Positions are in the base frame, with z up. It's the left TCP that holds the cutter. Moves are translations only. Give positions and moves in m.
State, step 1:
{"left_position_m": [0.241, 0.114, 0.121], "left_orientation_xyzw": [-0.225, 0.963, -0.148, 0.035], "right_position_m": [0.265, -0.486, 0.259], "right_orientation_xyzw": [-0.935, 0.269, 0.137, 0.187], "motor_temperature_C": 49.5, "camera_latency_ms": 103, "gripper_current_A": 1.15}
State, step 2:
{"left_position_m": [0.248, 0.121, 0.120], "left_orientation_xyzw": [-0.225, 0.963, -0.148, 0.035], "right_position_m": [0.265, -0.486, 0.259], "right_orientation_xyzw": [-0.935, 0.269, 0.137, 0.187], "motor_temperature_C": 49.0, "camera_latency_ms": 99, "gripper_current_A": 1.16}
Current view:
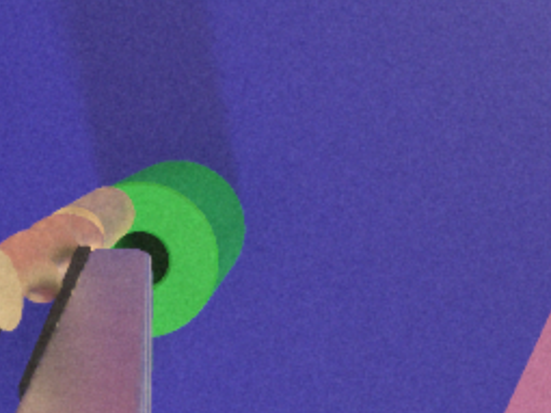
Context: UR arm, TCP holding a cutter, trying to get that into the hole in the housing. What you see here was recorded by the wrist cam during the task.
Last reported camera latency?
99 ms

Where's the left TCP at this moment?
[0.248, 0.121, 0.120]
